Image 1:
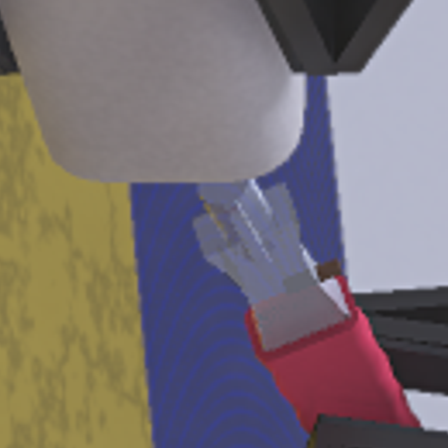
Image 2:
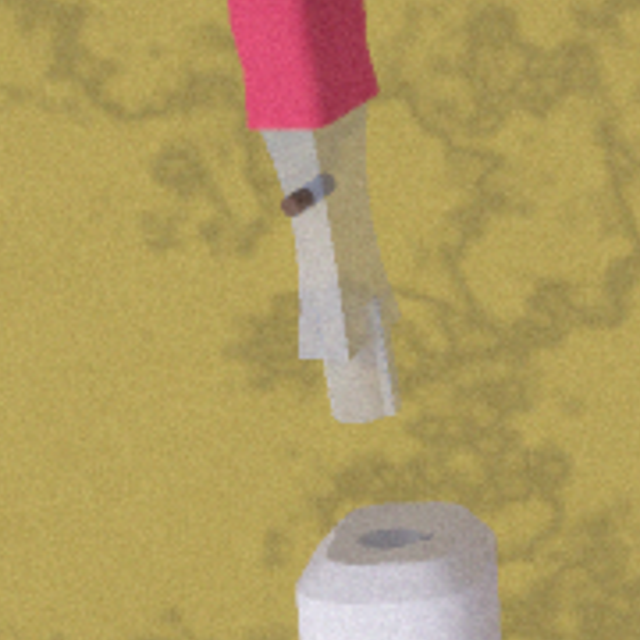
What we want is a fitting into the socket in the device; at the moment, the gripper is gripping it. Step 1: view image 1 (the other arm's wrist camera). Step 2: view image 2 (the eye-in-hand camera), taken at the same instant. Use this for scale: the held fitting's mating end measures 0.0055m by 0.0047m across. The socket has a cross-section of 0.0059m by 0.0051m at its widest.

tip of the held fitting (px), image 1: (223, 182)
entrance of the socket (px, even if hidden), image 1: (200, 121)
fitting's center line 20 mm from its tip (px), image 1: (288, 294)
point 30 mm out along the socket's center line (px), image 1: (247, 318)
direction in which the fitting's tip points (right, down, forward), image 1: [-0.20, -0.47, -0.86]
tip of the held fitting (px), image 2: (363, 411)
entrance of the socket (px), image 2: (389, 538)
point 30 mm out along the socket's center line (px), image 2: (367, 159)
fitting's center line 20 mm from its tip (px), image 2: (323, 166)
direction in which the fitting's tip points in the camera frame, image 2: [0.10, 0.95, 0.30]
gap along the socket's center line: 10.4 mm
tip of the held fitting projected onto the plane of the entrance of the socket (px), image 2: (370, 540)
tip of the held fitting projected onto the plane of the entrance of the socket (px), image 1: (206, 107)

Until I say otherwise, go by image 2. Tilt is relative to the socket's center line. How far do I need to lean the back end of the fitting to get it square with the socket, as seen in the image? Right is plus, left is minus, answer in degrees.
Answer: 5°

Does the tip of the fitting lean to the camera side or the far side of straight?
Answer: It leans to the far side, by 9°.

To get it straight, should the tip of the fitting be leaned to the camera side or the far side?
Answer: Lean it 9° to the camera side.

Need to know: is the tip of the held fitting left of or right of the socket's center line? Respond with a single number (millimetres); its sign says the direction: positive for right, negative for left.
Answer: -1.5

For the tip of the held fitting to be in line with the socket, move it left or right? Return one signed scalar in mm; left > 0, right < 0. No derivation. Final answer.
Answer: -1.5

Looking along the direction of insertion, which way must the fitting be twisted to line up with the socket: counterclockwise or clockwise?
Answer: counterclockwise

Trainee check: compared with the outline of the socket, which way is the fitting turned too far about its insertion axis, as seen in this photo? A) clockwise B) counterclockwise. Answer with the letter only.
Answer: A
